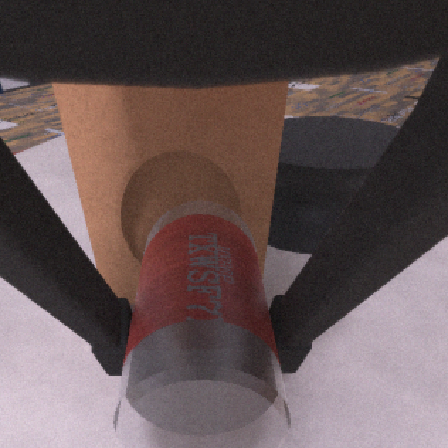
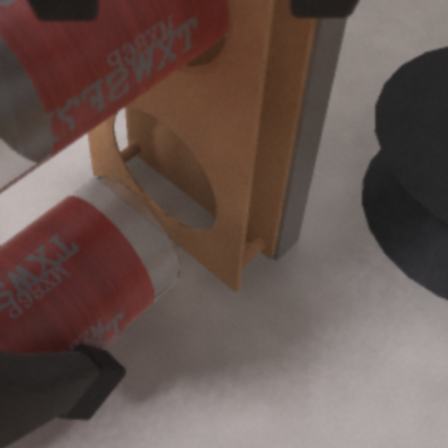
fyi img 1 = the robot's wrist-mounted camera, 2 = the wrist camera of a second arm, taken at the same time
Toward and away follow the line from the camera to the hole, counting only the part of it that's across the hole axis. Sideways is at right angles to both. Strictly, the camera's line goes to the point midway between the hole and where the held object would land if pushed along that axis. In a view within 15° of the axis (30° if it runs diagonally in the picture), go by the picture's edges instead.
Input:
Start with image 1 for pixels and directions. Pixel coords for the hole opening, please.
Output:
(181, 226)

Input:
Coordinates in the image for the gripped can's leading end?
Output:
(200, 260)

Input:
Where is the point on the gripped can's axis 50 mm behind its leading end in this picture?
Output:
(200, 341)

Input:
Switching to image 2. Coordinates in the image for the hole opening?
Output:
(160, 172)

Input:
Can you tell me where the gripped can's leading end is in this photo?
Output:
(137, 227)

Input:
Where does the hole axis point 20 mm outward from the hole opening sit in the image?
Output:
(116, 207)

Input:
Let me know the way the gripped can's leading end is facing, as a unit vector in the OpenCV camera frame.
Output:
[0.70, -0.54, 0.47]

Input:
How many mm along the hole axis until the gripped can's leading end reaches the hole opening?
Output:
18.4 mm

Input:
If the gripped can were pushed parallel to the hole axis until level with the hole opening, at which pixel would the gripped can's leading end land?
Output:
(176, 195)

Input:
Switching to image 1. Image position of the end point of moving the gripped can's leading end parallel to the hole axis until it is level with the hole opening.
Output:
(199, 239)

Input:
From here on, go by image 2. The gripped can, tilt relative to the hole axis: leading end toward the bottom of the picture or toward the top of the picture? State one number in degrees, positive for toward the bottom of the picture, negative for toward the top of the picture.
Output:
0.0

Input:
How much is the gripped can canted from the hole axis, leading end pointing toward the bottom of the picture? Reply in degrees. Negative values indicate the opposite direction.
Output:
0.0

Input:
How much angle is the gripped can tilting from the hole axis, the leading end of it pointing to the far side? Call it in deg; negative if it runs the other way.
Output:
0.0

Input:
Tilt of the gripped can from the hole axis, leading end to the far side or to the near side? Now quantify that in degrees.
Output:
0.0 degrees

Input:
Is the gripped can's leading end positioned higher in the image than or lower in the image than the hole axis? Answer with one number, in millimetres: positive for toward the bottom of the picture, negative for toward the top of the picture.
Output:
9.3

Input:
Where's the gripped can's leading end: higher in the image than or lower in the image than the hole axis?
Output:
Lower

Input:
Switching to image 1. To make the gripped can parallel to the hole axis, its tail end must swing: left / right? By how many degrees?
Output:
0.0 degrees
